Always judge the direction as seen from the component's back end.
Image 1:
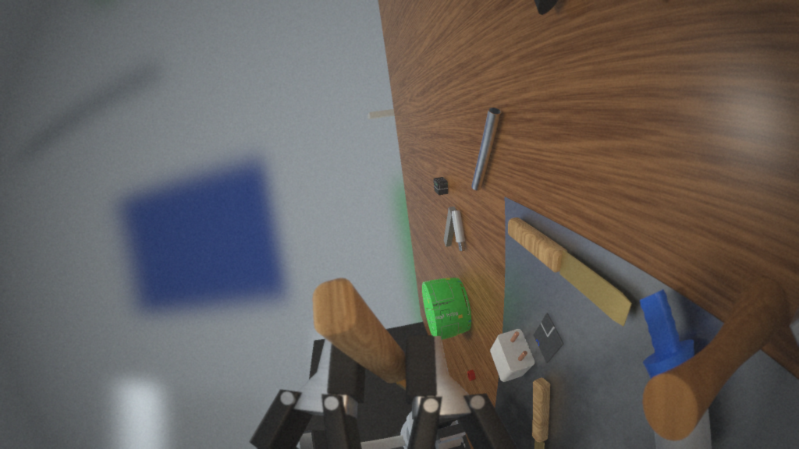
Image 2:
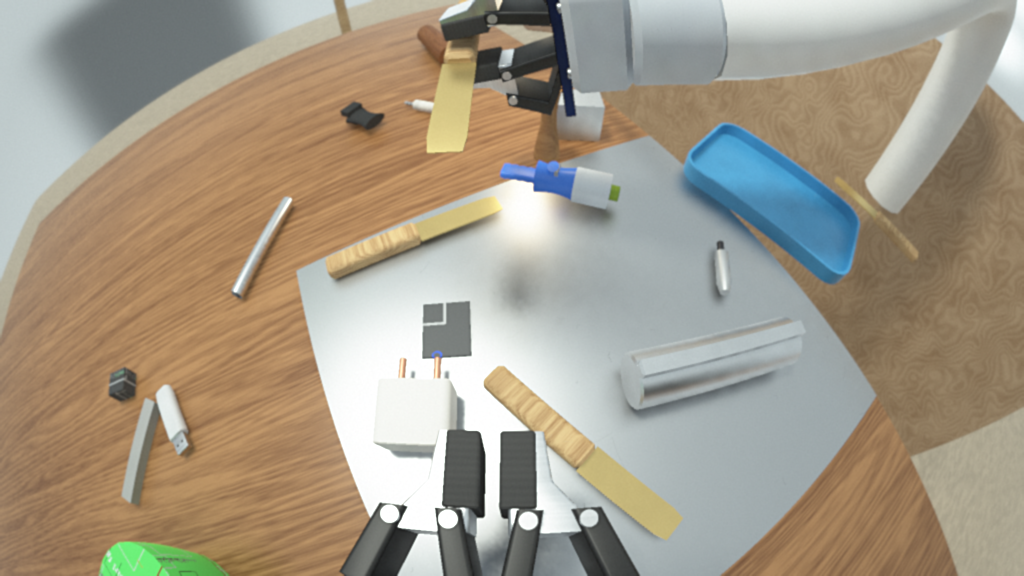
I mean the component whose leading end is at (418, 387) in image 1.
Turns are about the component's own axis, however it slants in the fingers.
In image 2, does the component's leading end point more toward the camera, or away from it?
toward
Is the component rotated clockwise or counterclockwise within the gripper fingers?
counterclockwise
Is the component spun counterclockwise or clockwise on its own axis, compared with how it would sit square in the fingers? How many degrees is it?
11° counterclockwise
